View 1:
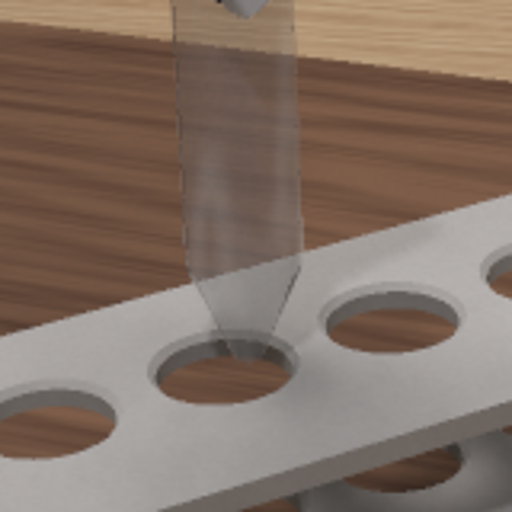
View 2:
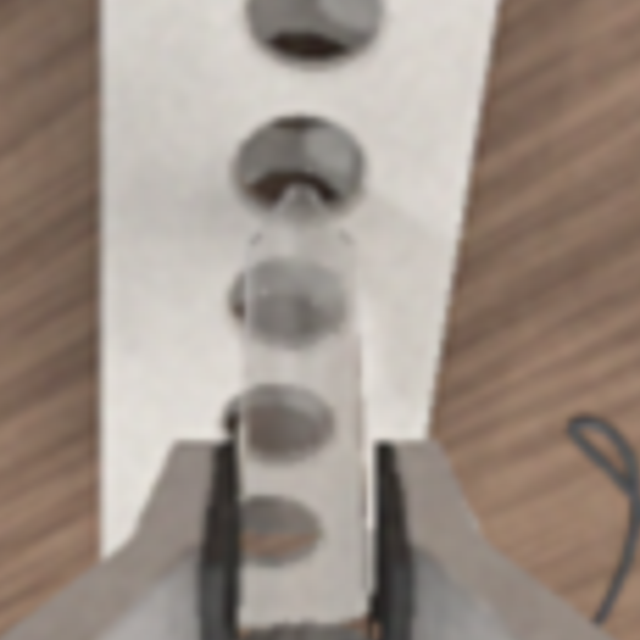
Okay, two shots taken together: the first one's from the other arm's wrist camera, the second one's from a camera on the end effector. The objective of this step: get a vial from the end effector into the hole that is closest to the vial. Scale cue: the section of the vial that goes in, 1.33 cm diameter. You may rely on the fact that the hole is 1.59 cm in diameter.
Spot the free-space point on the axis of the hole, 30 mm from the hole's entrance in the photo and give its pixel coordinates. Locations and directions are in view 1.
(202, 128)

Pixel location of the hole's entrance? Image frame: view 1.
(223, 366)

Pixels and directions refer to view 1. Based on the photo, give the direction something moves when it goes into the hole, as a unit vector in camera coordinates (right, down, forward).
[0.06, 0.84, 0.53]

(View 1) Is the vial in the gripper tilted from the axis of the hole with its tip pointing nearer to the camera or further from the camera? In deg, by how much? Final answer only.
1 degree nearer

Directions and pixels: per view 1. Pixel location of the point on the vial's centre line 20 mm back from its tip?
(241, 198)

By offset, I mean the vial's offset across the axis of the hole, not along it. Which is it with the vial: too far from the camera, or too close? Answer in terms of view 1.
Too far from the camera, 1.6 mm.

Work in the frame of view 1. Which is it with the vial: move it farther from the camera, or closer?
Move it closer to the camera, 1.6 mm.

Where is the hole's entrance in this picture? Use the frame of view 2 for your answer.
(300, 173)

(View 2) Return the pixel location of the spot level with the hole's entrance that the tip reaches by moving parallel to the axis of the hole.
(300, 195)

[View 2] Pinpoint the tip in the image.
(300, 196)

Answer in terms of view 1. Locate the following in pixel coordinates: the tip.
(248, 355)

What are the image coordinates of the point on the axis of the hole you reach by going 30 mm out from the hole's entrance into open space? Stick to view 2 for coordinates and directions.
(299, 334)

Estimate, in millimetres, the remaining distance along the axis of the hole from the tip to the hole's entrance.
0.2 mm

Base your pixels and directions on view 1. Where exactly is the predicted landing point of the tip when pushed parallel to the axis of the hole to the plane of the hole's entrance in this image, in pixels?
(248, 357)

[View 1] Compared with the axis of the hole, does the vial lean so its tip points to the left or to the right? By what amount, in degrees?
2 degrees left

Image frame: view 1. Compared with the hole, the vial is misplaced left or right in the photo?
Right

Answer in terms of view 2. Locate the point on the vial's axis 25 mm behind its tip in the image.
(301, 335)

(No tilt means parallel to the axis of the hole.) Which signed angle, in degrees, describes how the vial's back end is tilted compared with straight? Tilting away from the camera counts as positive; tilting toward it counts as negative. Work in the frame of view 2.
+2°

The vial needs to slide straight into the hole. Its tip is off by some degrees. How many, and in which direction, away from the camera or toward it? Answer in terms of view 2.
2 degrees, toward the camera.
